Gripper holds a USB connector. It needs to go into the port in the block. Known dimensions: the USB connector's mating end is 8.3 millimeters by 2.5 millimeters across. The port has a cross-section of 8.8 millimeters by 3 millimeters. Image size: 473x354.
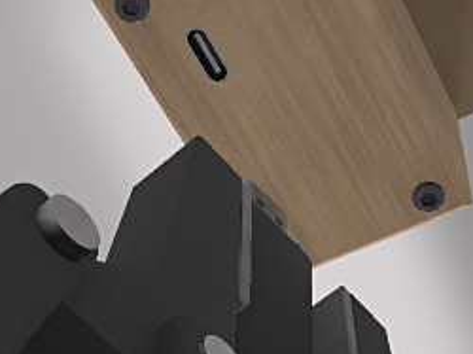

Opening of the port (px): [207, 55]
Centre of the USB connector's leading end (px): [262, 203]
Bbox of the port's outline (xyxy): [187, 29, 226, 80]
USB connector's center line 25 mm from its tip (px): [253, 335]
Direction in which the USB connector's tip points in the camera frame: [0.04, -0.61, 0.79]
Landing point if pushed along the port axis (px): [278, 86]
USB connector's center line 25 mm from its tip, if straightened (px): [246, 327]
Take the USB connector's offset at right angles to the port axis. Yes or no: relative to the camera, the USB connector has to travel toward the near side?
Yes
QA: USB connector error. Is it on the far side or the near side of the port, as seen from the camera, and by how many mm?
Far side, 2.5 mm
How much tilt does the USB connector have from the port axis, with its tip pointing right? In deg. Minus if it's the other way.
-2
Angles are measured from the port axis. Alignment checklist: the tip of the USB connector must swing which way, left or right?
right
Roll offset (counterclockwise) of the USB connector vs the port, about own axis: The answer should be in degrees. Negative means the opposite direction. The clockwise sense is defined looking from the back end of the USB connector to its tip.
+12
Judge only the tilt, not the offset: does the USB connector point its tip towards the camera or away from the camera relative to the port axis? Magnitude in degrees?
Towards, 2 deg
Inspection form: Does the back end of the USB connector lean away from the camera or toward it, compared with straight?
The back end leans 2° away from the camera.
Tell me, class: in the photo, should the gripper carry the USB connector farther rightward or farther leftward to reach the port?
It should carry it farther leftward.
